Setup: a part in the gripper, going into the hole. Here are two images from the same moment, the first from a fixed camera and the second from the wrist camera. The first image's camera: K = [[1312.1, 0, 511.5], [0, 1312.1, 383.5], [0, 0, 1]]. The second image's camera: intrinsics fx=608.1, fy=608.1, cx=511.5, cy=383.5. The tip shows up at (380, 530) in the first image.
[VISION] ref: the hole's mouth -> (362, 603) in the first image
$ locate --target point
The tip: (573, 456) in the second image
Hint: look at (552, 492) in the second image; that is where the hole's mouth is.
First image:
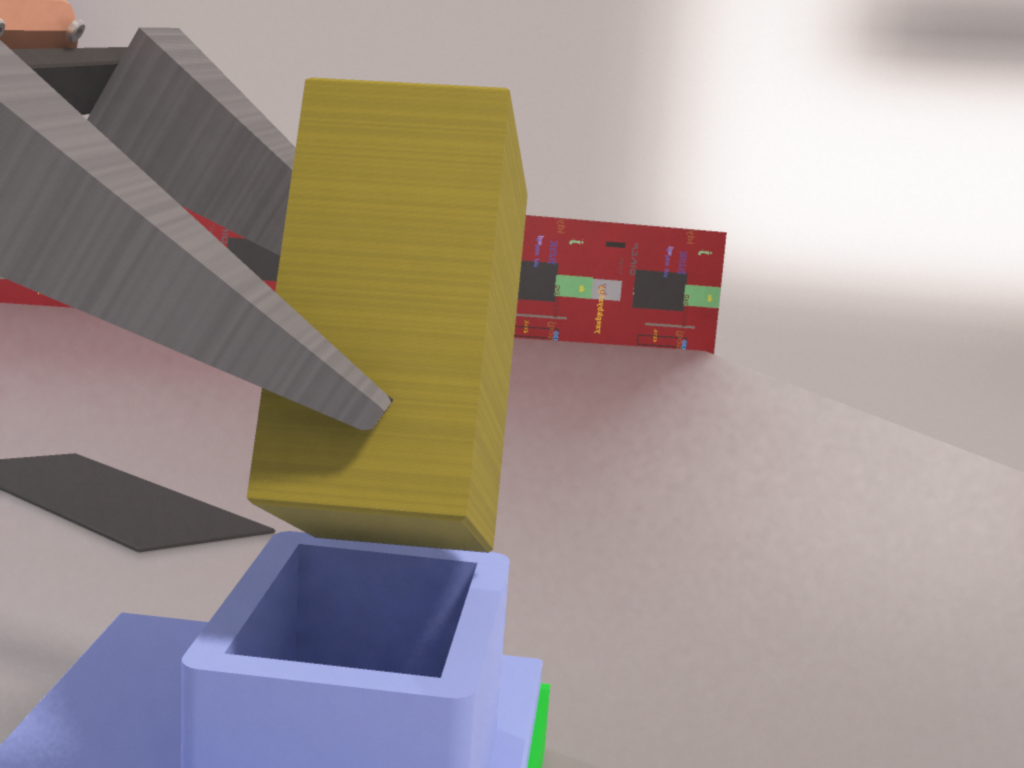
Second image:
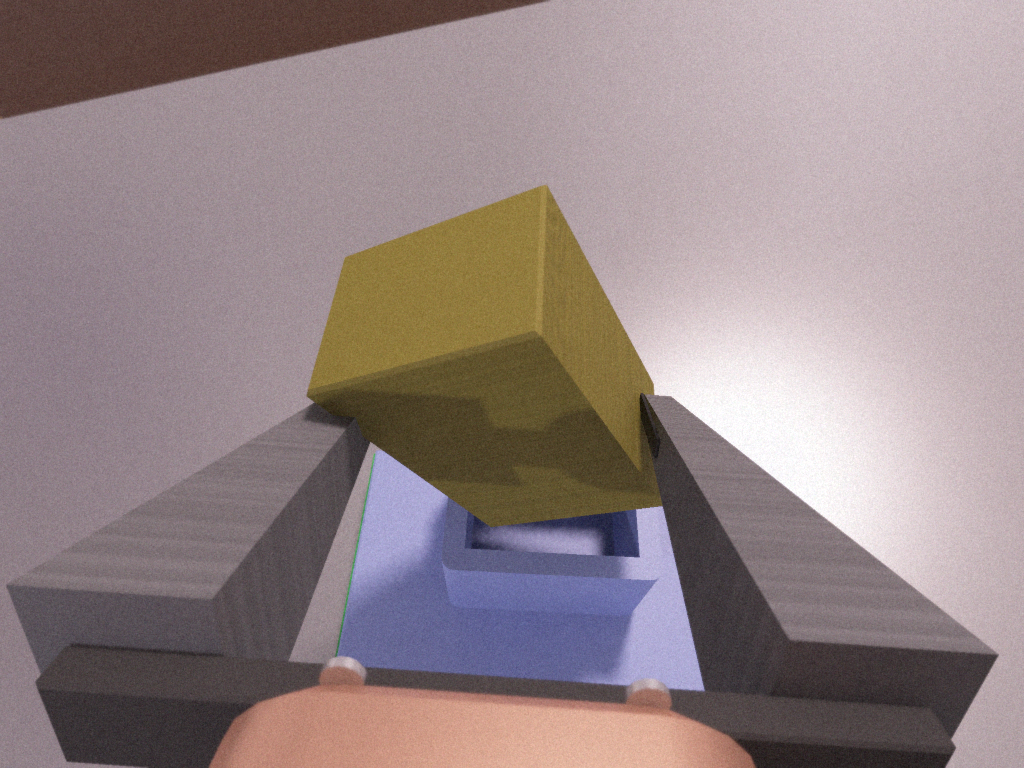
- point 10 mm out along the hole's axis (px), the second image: (555, 478)

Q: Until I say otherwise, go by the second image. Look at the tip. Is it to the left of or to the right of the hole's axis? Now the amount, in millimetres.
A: right, 3.8 mm

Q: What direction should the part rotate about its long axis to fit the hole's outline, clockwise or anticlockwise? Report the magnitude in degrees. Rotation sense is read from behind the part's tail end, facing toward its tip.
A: anticlockwise, 1°

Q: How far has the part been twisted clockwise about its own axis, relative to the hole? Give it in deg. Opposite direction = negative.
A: 1
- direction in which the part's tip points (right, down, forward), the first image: [-0.09, 0.97, -0.22]
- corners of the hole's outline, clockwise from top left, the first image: (298, 543), (477, 562), (440, 678), (224, 653)
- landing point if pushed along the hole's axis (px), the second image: (567, 482)

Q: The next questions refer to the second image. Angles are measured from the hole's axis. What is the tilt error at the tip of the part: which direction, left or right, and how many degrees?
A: Right, 27°

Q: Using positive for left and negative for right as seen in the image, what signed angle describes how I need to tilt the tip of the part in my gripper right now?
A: 27°
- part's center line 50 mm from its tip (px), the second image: (496, 369)
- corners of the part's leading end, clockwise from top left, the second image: (502, 418), (651, 387), (661, 504), (495, 525)
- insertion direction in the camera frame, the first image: [-0.07, 0.96, 0.26]
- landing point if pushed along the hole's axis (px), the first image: (376, 616)

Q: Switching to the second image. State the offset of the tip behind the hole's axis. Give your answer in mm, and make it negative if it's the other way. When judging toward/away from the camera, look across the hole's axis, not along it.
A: 4.7
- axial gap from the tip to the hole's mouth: 18.0 mm
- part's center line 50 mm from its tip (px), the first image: (409, 283)
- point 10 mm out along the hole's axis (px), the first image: (364, 557)

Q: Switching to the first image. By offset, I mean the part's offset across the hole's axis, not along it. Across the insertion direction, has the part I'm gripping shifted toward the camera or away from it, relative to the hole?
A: It has shifted toward the camera.
